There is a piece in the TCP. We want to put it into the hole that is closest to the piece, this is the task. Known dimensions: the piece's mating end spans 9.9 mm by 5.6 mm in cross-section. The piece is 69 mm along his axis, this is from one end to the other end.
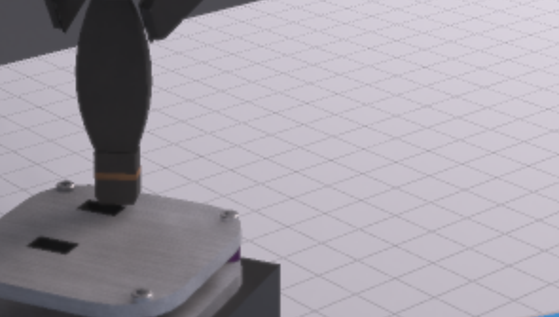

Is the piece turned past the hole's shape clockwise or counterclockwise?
counterclockwise

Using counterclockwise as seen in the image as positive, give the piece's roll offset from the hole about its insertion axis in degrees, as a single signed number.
17

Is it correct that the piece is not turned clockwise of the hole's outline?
Yes

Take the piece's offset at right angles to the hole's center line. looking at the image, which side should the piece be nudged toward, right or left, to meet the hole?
left
